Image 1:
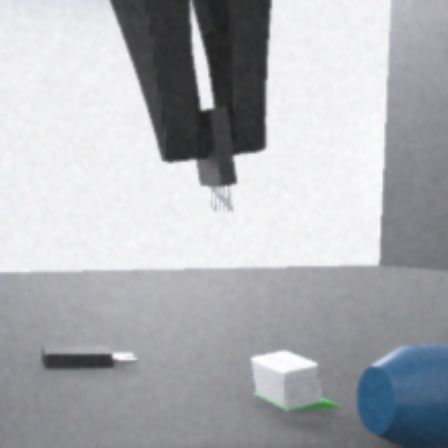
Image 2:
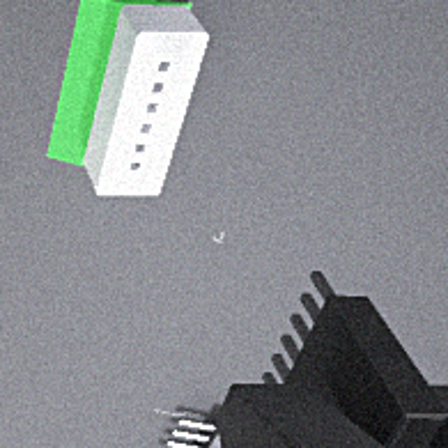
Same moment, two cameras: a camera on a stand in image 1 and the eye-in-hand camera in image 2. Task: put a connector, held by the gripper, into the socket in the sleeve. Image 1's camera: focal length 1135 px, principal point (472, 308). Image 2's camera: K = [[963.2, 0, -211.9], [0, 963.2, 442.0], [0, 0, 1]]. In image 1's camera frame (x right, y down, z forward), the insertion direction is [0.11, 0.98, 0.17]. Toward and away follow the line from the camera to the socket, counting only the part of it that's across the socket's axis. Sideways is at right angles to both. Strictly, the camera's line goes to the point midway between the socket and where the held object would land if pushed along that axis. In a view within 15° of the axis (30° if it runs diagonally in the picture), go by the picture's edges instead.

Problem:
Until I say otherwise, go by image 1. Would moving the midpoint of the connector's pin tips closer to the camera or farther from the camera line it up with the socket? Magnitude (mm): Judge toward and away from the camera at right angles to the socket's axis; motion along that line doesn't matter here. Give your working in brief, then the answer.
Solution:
Image 1: tip at (222, 211), socket at (283, 361)
Image 2: tip at (289, 326), socket at (149, 119)
Let g be the gap along the axis, d the offset away from image 1's camera, and s the offset to the right in image 1
s ≈ -8.1 mm
In image 1 it looks 33.1 mm out along the axis: 0.98 g + 0.2 d = 33.1
In image 2 it looks 2.1 mm across the axis (right is positive): -0.82 d - 0.57 s = 2.1
Solving: g = 33.1 mm, d = 3.1 mm
Answer: Closer, 3.1 mm

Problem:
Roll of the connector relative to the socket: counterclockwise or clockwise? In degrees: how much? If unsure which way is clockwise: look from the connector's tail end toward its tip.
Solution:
0 deg

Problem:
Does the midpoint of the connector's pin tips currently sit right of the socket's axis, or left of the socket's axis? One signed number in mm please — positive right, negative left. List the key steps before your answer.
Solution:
Tip at (222, 211), socket at (283, 361)
Gap along the axis ≈ 33.2 mm
Pushed straight in, it lands at (245, 364)
Its miss has a component of 38.1 px left
Scale that way ≈ 4.73 px/mm
Offset = 38.1 / 4.73 = 8.1 mm
Answer: -8.1
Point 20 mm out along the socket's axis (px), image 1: (270, 269)
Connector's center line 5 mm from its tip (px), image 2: (308, 359)
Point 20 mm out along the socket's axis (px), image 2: (198, 208)
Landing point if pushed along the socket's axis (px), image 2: (192, 159)
